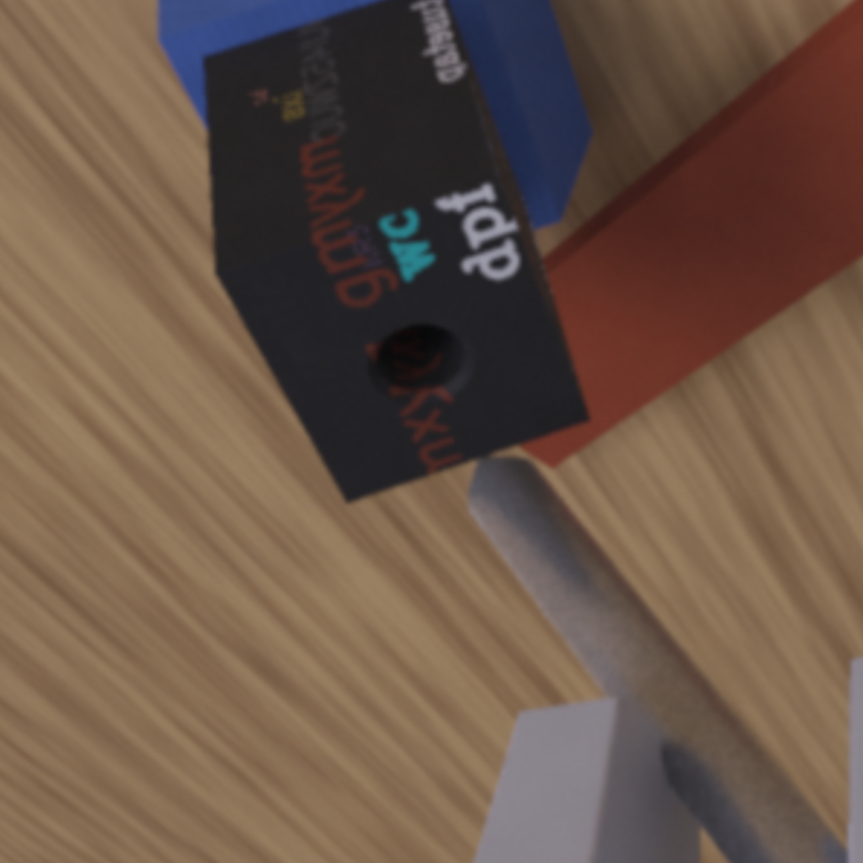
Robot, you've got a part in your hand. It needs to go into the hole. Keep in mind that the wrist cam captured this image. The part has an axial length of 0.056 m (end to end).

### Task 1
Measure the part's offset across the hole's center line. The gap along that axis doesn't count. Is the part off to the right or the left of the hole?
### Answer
It's off to the right.
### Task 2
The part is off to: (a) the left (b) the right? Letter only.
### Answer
b
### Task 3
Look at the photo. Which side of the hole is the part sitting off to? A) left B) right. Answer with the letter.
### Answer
B
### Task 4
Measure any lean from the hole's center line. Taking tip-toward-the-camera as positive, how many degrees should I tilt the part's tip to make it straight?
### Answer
5 degrees
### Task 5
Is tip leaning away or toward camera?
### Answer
away
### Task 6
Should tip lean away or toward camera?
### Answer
toward
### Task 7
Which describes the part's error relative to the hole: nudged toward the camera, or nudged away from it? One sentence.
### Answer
It's nudged away from the camera.
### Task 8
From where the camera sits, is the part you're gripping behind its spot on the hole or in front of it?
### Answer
Behind
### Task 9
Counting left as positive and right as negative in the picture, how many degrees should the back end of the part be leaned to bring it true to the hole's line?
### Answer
16°
